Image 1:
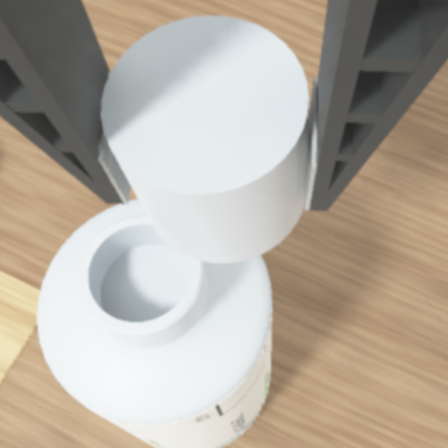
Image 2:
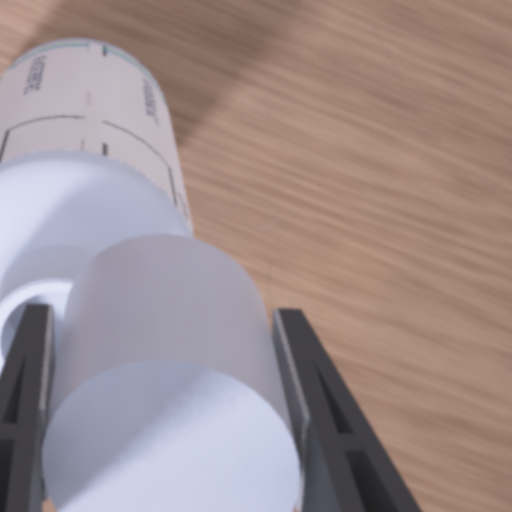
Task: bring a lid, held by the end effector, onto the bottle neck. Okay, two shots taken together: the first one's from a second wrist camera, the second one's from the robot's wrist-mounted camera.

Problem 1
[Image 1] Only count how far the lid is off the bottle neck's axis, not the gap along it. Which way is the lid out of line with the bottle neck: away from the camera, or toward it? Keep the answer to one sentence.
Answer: It is out of line away from the camera.
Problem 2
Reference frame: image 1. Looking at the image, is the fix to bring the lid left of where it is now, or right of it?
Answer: The fix is to bring it left.
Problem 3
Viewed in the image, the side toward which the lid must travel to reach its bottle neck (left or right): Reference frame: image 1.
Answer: Left
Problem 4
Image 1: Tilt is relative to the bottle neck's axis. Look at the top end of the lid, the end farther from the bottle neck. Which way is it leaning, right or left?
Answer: Left
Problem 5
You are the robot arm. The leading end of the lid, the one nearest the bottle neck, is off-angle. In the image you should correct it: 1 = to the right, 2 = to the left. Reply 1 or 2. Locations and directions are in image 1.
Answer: 2
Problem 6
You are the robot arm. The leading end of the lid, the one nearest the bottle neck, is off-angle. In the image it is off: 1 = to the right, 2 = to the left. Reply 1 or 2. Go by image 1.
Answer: 1
